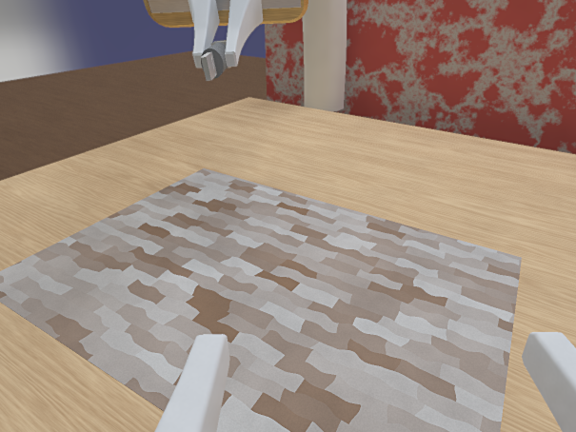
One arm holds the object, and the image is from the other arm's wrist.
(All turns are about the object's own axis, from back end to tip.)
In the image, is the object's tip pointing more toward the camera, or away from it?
Toward

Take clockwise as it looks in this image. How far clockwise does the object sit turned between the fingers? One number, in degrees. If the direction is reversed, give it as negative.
-4.9
